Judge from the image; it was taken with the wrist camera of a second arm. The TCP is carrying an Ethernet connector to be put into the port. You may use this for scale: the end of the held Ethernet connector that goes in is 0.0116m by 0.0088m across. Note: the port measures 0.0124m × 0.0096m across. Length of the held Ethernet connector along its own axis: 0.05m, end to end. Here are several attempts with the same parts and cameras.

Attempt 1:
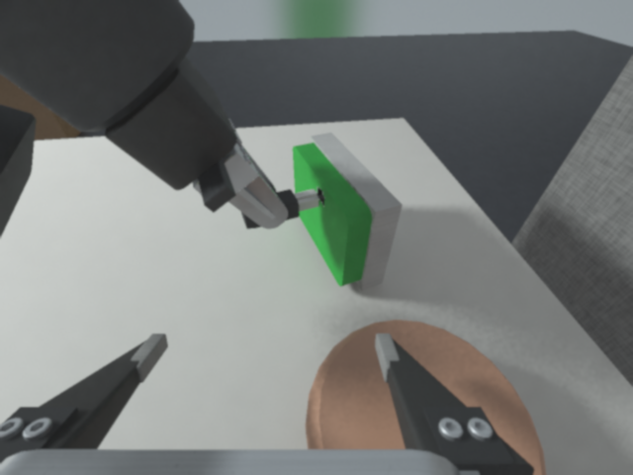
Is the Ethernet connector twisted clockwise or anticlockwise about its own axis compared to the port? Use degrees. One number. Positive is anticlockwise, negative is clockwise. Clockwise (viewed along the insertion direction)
0
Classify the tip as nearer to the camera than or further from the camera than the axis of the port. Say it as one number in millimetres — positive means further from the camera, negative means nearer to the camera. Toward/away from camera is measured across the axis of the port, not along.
0.0
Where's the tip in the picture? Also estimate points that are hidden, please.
(315,197)
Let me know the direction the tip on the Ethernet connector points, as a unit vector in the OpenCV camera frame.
[0.92, -0.26, 0.28]

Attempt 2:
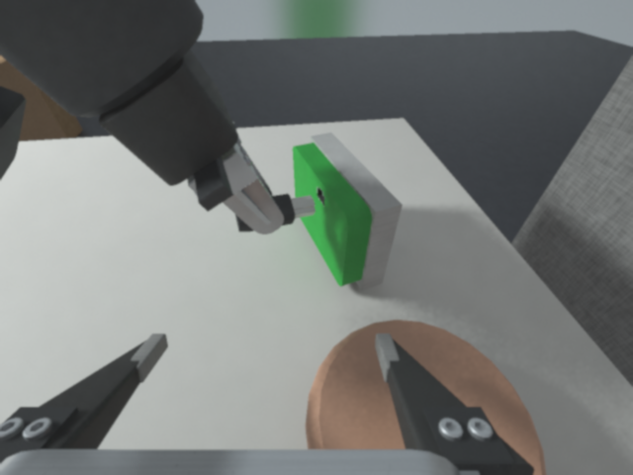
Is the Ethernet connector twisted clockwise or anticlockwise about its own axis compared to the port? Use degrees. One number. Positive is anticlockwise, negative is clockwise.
-30
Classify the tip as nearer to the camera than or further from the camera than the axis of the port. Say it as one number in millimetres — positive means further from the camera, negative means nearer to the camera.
-3.4
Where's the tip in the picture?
(312,205)
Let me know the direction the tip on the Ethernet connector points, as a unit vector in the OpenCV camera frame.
[0.93, -0.19, 0.32]

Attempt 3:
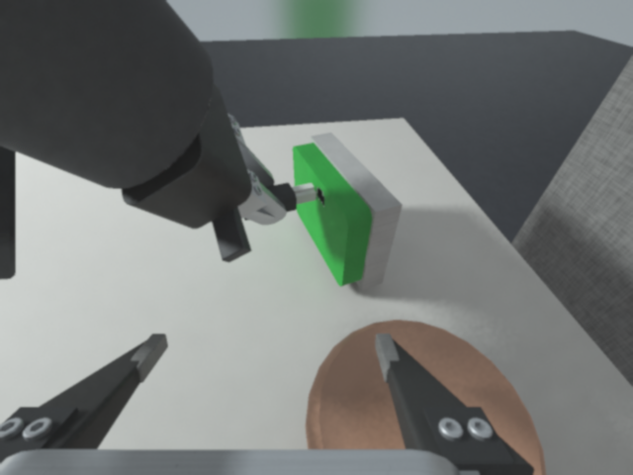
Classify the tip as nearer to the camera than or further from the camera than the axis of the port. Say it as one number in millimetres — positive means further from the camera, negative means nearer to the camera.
5.0
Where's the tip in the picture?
(312,191)
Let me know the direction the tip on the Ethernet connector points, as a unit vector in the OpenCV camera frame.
[0.92, -0.25, 0.29]

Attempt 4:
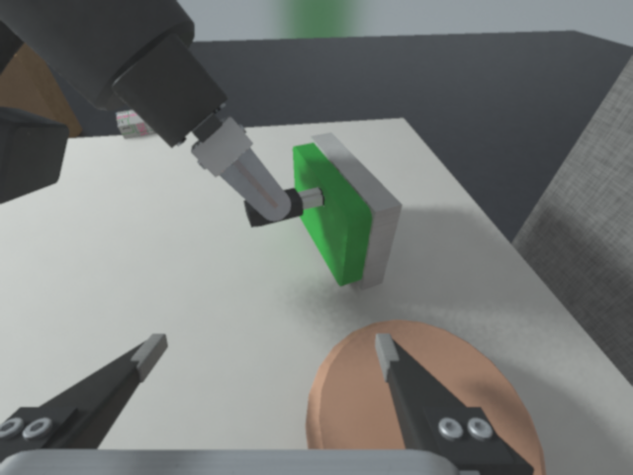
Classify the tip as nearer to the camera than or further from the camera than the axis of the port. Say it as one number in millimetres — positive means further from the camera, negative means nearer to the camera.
0.0
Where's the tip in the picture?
(319,196)
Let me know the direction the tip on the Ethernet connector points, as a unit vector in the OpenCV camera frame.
[0.92, -0.26, 0.28]

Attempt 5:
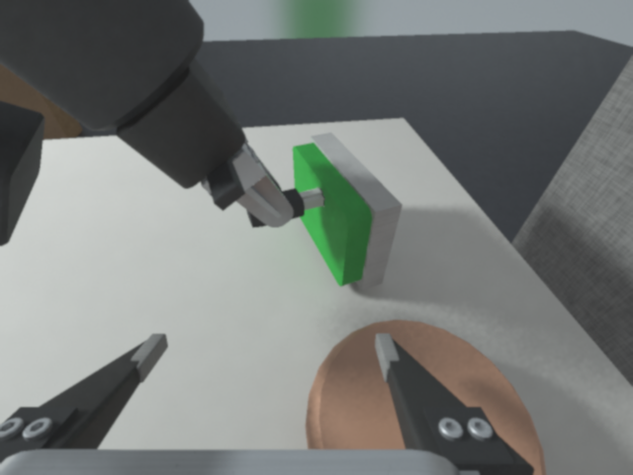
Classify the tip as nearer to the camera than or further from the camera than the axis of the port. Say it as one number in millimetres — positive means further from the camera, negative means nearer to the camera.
0.1
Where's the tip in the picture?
(320,196)
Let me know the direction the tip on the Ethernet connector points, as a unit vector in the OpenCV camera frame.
[0.92, -0.26, 0.28]

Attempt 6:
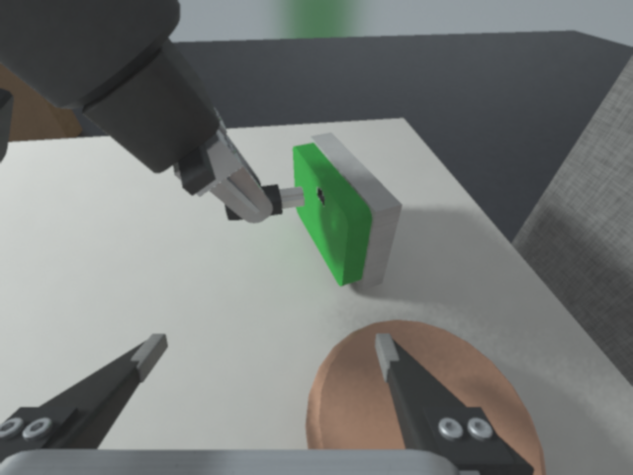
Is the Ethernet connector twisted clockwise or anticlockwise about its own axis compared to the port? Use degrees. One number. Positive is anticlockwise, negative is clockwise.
-10
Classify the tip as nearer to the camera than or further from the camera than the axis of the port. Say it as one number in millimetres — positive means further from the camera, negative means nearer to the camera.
-1.8
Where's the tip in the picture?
(302,196)
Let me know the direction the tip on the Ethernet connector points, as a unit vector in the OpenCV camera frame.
[0.97, -0.15, 0.17]

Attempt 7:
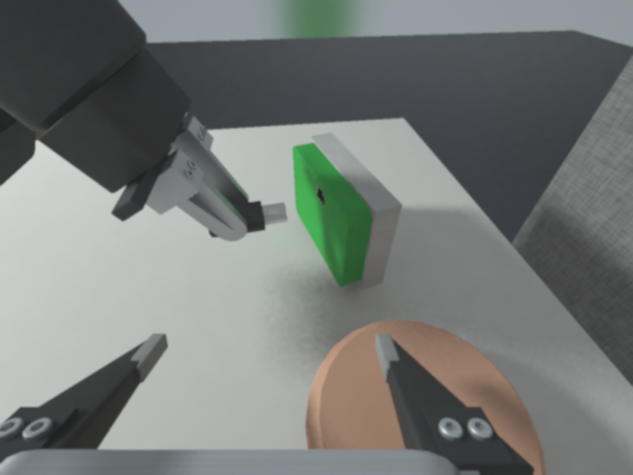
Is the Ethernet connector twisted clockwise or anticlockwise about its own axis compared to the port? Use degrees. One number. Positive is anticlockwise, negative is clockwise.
-30
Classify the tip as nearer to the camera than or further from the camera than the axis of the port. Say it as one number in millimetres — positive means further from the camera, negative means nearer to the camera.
3.3
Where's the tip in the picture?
(285,211)
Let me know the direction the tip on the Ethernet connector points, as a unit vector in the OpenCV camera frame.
[0.97, -0.17, 0.16]

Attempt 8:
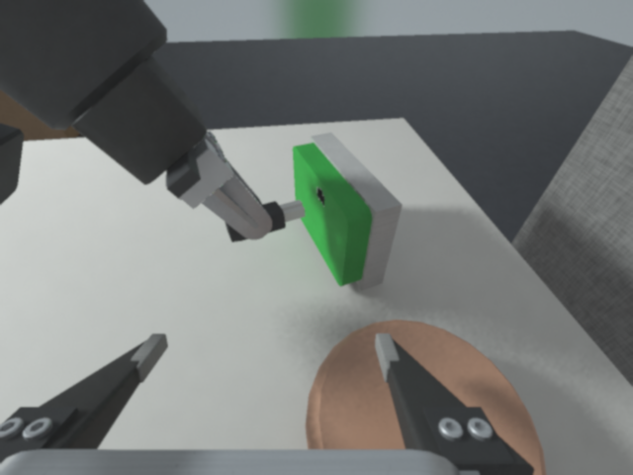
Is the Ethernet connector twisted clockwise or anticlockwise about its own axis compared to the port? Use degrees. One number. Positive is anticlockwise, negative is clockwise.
9
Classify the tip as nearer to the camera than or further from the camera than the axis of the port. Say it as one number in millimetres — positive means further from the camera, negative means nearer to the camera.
-0.6
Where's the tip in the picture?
(301,208)
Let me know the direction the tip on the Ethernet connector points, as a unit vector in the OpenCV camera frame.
[0.90, -0.29, 0.32]
